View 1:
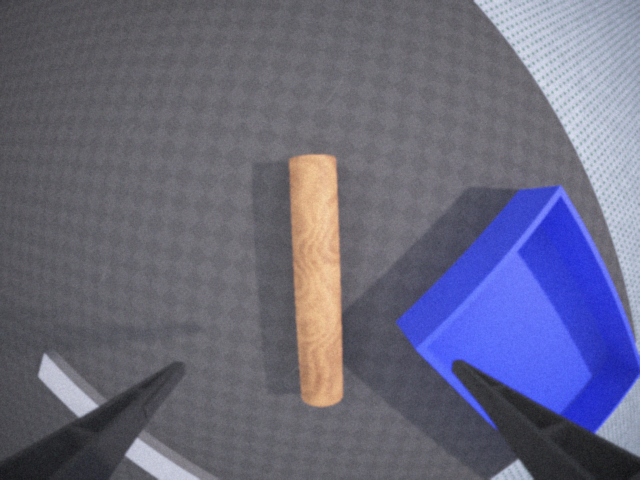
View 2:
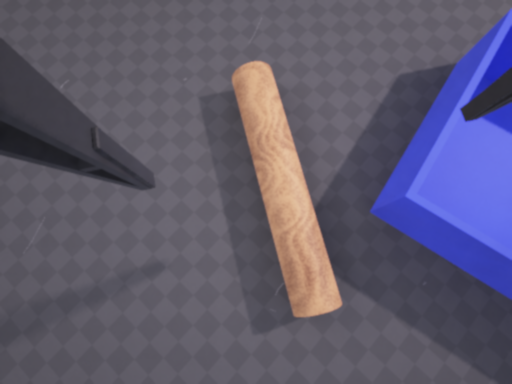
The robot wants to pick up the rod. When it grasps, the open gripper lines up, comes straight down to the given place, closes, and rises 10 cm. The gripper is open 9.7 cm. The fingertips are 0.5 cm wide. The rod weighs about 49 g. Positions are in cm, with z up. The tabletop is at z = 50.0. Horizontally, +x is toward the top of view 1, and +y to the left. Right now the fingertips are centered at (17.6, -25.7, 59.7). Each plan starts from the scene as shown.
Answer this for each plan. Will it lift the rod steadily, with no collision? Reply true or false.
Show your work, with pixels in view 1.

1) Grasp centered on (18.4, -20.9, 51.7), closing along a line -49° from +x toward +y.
Open fingertips: (185, 340) and (298, 240)
Their height above the table: 1.7 cm
Way in: a finger hits the rod at (306, 239).
Answer: false

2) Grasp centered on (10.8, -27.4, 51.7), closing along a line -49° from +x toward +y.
Open fingertips: (289, 441) and (403, 361)
Their height above the table: 1.7 cm
Way in: clear.
Between the pads: nothing. They close 0.4 cm to the side of it.
Answer: false

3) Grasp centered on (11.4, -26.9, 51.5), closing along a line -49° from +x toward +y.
Open fingertips: (282, 433) and (396, 351)
Their height above the table: 1.5 cm
Way in: clear.
The fingers overlap it by 1.0 cm from their tips.
They meet a corner or a slope.
That's too steep for friction to hold.
Answer: false
